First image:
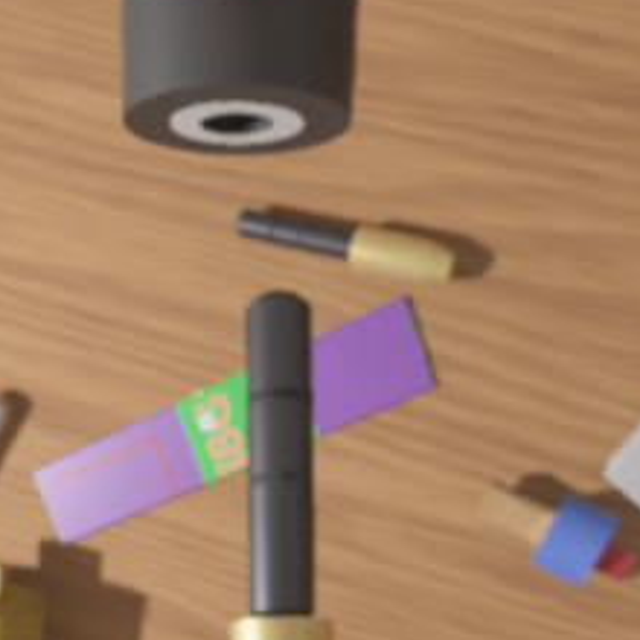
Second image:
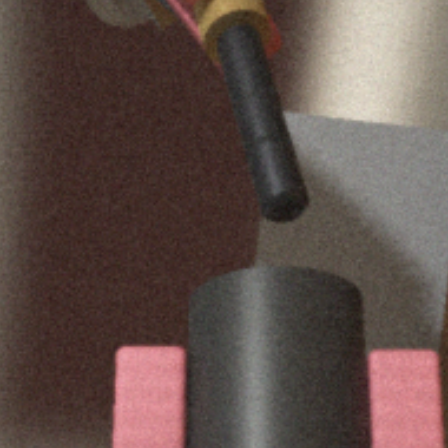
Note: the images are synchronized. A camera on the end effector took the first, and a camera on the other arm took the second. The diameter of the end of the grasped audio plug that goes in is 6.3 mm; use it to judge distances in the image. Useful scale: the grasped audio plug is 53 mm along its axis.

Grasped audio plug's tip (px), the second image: [287, 212]
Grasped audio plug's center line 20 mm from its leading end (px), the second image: [252, 92]
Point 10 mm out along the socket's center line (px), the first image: [235, 247]
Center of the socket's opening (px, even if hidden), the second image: [275, 304]
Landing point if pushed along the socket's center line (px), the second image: [288, 317]
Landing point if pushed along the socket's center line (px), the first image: [283, 125]
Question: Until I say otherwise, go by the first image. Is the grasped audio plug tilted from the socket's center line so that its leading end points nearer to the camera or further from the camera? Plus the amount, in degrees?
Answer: 13.7° further
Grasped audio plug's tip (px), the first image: [278, 299]
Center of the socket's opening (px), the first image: [237, 123]
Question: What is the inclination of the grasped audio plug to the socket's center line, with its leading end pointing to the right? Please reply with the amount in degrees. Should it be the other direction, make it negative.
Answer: -2.2
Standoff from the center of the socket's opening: 14.4 mm
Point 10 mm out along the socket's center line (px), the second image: [274, 228]
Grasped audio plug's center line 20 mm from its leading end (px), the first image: [281, 516]
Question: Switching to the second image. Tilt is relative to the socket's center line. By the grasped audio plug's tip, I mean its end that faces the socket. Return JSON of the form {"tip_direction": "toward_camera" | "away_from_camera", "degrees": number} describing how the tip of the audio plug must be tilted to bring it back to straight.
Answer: {"tip_direction": "away_from_camera", "degrees": 5.6}
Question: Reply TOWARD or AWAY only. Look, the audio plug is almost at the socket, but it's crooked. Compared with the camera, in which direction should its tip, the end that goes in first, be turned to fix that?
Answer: AWAY
